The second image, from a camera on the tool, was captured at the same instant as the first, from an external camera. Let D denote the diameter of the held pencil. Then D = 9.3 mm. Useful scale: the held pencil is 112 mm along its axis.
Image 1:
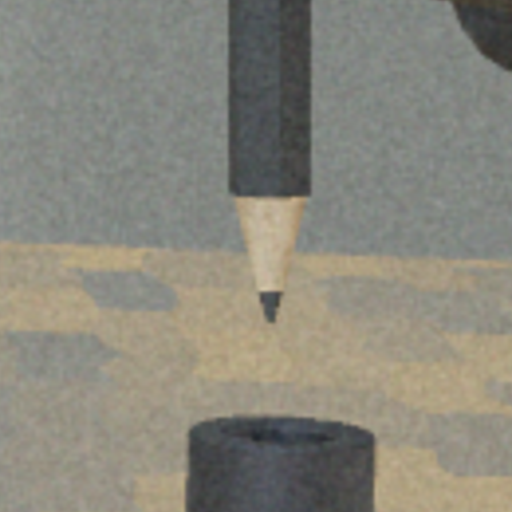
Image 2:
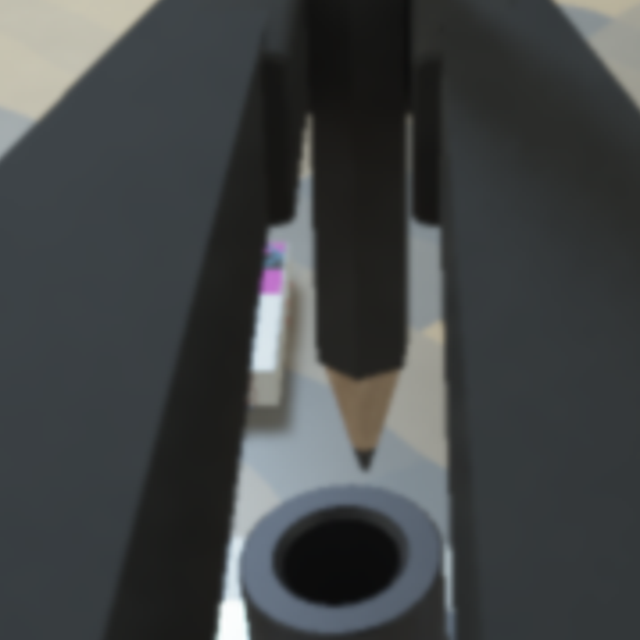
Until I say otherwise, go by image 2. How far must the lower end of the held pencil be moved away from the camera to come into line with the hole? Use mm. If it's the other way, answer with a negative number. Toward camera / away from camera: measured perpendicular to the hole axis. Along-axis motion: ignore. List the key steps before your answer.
Image 2: leading end at [365, 468], hole at [340, 554]
Image 1: leading end at [270, 322], hole at [283, 431]
Let g be the gap along the axis, d the offset away from image 2's camera, and s the offset to the right in image 2
s ≈ 3.1 mm
In image 2 it looks 7.4 mm out along the axis: 0.72 g + 0.7 d - 0.01 s = 7.4
In image 1 it looks 12.0 mm out along the axis: 0.98 g - 0.15 d + 0.1 s = 12.0
Solving: g = 11.7 mm, d = -1.4 mm
Final answer: 1.4
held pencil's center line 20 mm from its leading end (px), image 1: [270, 140]
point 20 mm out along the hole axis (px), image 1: [291, 251]
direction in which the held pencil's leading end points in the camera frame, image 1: [-0.01, 0.99, 0.14]
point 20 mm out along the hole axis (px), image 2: [324, 394]
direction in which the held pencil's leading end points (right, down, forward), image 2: [0.00, 0.91, 0.42]
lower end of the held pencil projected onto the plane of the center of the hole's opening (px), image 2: [372, 559]
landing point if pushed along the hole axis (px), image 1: [265, 426]
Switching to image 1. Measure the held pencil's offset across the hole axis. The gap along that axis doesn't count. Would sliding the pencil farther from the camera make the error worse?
Yes
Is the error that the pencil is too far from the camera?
Yes
